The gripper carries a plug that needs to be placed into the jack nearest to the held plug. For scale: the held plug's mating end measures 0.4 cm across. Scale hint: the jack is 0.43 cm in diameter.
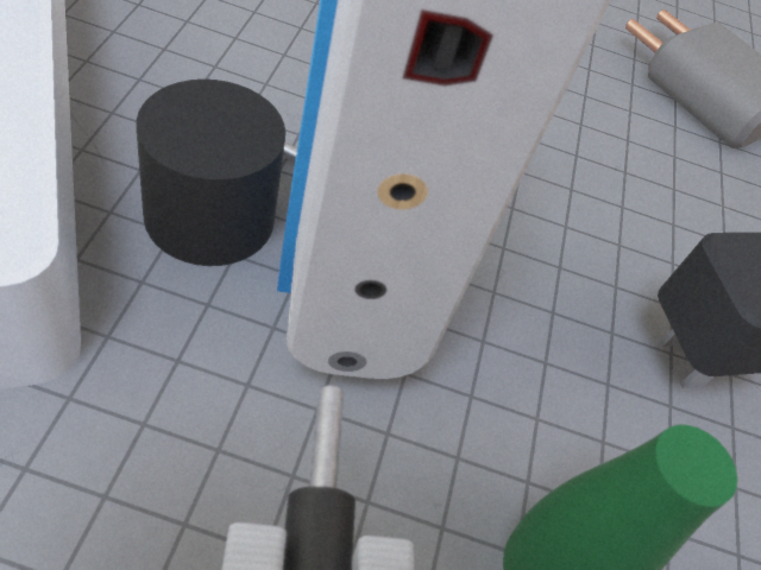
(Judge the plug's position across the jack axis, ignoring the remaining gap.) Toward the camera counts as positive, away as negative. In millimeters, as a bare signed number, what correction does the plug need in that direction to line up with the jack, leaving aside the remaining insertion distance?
-5.7
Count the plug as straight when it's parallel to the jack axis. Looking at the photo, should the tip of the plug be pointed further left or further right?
It should be pointed further left.
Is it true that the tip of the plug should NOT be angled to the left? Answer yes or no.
no
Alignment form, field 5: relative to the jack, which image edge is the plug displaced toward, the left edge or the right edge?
Left edge
